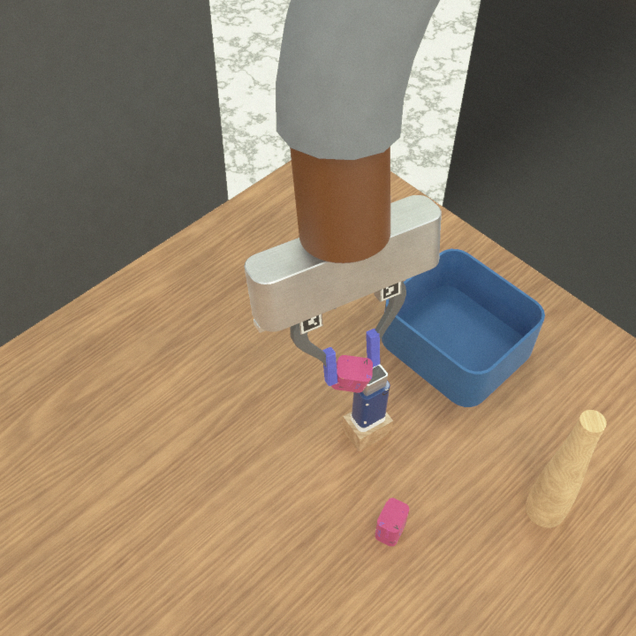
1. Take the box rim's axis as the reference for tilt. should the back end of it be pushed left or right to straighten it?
left
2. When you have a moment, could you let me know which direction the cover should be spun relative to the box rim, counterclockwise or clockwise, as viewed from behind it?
Counterclockwise
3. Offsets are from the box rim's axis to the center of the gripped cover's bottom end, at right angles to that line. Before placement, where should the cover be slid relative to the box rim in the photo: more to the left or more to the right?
It should be slid more to the right.
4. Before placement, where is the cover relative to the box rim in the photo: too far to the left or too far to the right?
It's too far to the left.
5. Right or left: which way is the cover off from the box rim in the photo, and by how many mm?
Left, 18.8 mm
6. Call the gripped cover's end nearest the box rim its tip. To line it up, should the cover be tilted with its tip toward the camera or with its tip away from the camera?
Tilt it 13.7° with its tip toward the camera.
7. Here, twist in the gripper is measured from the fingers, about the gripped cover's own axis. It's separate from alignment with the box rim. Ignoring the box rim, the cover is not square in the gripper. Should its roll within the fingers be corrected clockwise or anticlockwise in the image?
Anticlockwise
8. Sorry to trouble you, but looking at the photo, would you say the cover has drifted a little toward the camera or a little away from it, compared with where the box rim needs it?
toward
